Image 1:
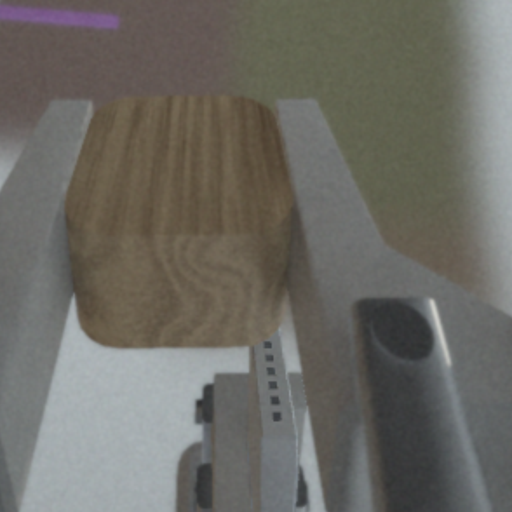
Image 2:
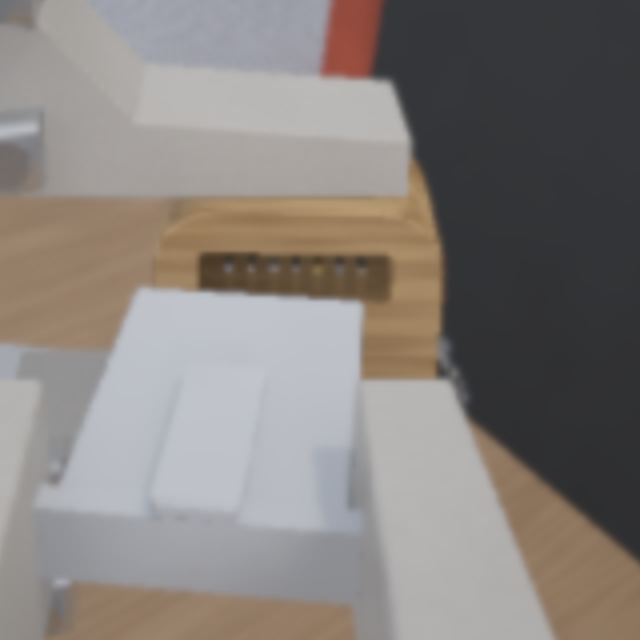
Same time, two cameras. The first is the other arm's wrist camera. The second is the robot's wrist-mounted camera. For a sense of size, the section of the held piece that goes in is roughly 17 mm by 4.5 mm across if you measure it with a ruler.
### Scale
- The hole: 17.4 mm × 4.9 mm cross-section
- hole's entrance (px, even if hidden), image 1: (228, 255)
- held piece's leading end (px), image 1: (271, 371)
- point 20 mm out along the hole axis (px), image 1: (226, 362)
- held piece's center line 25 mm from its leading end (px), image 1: (267, 505)
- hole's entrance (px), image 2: (295, 277)
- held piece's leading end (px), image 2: (249, 319)
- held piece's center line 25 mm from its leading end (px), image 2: (196, 549)
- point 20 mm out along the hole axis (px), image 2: (297, 412)
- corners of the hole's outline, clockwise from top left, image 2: (197, 252), (394, 255), (392, 303), (198, 300)
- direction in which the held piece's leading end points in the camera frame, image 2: [0.11, -0.37, 0.92]
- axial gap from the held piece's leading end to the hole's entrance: 17 mm
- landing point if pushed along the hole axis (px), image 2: (254, 218)
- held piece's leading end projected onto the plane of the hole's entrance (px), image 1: (276, 278)
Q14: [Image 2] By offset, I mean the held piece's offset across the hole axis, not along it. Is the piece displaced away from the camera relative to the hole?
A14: No
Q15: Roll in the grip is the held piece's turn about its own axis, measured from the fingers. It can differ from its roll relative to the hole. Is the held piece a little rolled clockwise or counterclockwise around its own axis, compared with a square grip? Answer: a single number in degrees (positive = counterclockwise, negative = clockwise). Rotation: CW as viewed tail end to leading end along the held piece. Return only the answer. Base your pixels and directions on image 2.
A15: 0
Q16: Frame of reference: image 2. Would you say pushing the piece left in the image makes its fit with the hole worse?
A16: Yes
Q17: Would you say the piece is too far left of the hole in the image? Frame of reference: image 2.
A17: Yes
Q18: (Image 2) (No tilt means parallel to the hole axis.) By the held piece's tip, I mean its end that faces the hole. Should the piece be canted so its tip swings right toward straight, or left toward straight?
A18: Left
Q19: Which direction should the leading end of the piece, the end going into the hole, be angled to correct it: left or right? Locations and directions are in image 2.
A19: left
